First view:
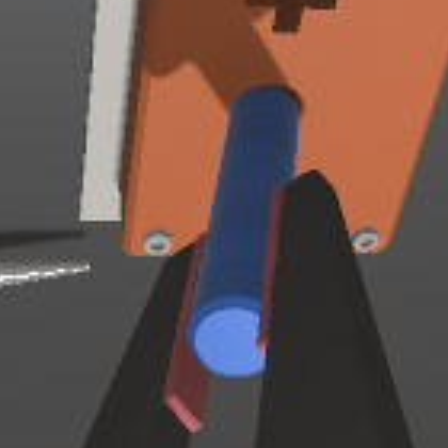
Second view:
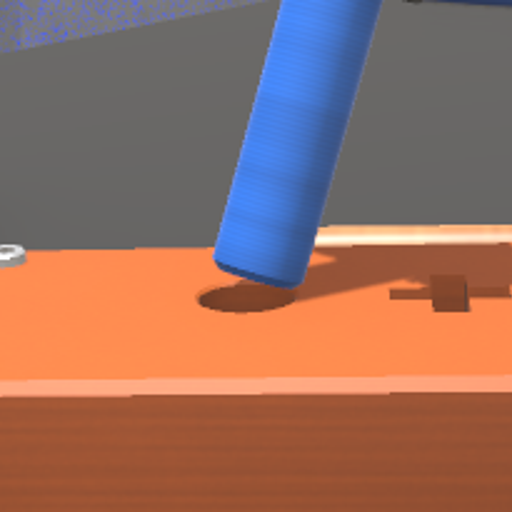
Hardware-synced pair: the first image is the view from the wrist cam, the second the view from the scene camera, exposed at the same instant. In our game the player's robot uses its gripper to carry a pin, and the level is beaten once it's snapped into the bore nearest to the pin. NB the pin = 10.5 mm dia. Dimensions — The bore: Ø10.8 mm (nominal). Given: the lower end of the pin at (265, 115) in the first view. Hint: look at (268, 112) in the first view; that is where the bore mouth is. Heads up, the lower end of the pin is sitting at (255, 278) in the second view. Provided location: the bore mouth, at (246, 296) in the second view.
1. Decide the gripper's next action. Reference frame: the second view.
Tilt the pin's tail end 17 degrees left and 13 degrees toward the camera, pivoting on its leading end. Shift the pin 1.0 mm left and 0.8 mm toward the camera. Then slide it straight in.
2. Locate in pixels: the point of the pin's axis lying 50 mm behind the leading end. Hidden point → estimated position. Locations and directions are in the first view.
(239, 308)
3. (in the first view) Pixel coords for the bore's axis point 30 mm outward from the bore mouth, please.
(299, 264)
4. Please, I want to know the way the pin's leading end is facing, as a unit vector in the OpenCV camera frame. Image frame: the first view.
[0.00, -0.38, 0.92]
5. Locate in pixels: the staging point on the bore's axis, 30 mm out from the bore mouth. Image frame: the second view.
(240, 17)
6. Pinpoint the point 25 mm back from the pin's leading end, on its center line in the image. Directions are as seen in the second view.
(318, 50)
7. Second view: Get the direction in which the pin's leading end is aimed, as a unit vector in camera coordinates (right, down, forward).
[-0.26, 0.93, 0.27]
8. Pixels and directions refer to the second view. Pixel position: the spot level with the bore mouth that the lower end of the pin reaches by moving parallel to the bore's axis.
(255, 293)
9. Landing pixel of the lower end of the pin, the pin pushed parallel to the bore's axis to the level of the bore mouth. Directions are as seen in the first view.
(263, 107)
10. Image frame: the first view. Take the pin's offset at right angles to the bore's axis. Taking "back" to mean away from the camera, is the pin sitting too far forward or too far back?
too far forward
